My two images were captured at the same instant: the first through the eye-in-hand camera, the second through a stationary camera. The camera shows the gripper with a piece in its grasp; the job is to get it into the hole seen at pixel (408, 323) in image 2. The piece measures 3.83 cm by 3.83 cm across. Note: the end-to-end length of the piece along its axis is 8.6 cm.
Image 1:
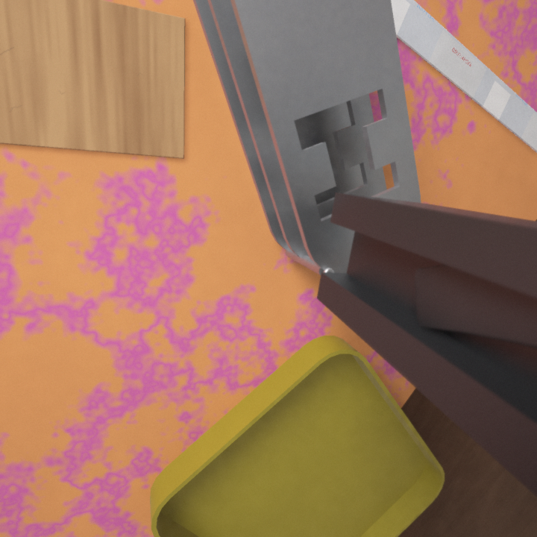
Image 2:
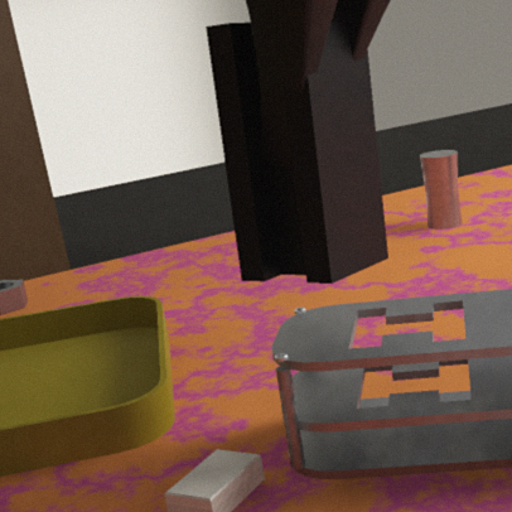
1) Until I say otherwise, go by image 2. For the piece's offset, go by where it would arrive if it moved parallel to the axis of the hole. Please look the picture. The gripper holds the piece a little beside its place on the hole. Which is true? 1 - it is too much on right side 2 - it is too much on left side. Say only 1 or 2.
2

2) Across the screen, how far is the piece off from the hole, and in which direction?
30 mm to the left
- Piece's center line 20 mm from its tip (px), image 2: [309, 214]
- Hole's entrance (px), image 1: [351, 156]
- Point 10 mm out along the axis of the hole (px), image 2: [405, 296]

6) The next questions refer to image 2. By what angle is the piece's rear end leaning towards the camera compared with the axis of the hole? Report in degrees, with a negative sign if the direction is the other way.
-5

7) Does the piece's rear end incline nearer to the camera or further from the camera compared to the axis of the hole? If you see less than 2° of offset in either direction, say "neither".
Further

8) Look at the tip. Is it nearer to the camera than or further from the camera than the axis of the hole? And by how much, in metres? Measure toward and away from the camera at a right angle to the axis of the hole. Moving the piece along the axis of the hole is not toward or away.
Further, 0.015 m

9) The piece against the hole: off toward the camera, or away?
away
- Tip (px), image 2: [316, 269]
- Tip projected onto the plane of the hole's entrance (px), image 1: [344, 241]
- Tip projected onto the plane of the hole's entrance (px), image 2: [323, 319]

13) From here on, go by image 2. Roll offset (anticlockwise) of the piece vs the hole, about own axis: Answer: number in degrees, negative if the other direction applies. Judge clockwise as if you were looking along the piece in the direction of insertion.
-27
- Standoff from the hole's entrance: 0.019 m
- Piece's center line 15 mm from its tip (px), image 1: [398, 261]
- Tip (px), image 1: [372, 250]
